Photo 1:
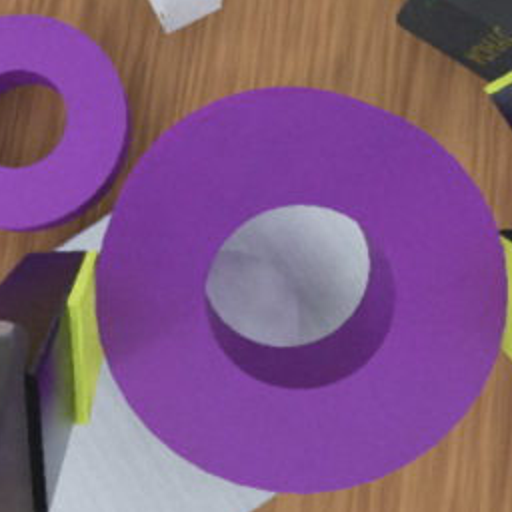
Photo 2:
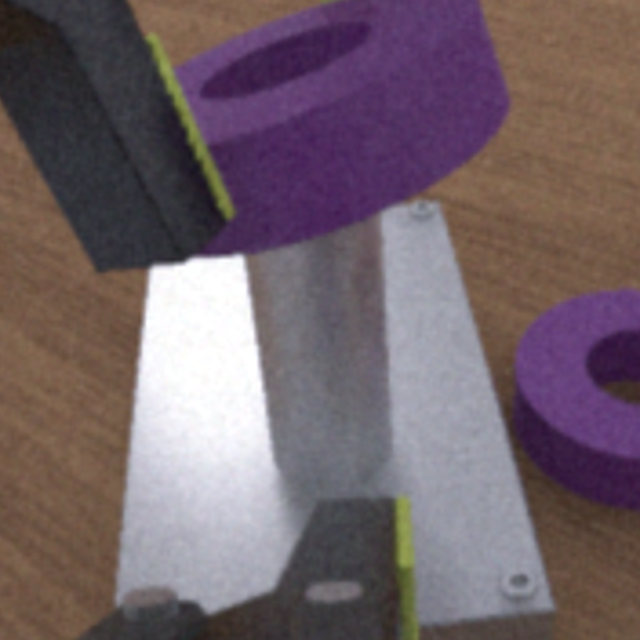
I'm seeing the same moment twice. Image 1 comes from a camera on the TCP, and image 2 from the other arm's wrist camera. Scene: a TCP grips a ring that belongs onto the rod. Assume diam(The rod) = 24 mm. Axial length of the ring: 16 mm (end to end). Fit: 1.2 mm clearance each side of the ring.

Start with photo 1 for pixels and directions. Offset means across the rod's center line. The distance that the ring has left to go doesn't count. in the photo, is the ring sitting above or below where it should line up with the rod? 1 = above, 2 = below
1
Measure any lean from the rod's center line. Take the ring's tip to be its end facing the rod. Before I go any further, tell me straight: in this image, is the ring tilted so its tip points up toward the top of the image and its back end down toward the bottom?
Yes
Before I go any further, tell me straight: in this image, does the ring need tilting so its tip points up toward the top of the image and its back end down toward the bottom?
No
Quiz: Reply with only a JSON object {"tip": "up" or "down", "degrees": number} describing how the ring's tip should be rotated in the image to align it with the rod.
{"tip": "down", "degrees": 18}
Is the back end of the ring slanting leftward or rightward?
It slants rightward.
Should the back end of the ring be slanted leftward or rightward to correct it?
It should be slanted leftward.
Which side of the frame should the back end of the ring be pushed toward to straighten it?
Left
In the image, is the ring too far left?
No
